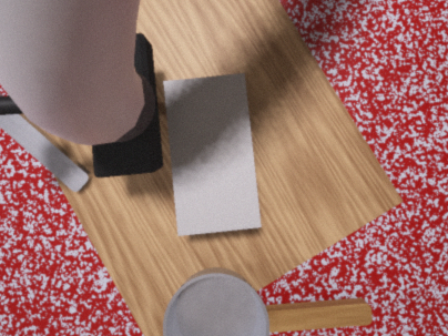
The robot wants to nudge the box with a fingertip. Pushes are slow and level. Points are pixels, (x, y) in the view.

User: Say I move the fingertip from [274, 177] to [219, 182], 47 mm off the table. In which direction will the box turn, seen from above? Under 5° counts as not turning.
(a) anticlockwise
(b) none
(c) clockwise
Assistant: c

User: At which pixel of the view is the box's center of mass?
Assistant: [212, 151]

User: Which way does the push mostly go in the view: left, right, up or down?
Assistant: left
